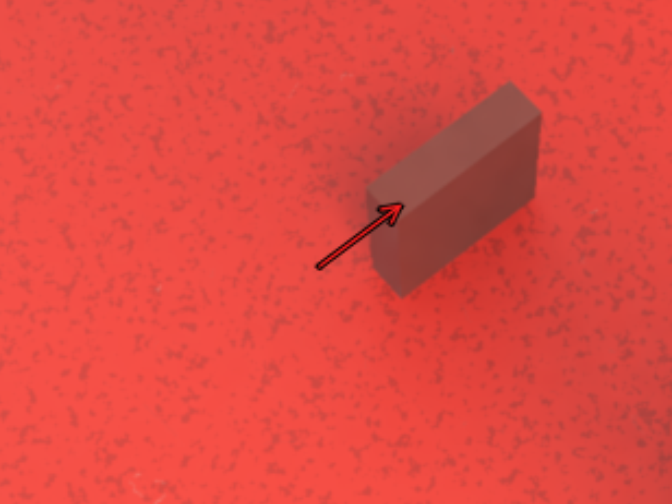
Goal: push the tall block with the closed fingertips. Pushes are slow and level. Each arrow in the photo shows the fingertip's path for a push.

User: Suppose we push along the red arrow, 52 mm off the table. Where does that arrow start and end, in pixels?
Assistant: From (319, 266) to (399, 206)

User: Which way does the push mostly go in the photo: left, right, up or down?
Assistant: right

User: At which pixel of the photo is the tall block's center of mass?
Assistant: (454, 192)

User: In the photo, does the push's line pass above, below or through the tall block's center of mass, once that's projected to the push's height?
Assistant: Through it

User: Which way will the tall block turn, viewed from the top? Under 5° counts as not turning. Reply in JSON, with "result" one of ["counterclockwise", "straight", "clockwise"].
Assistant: {"result": "straight"}
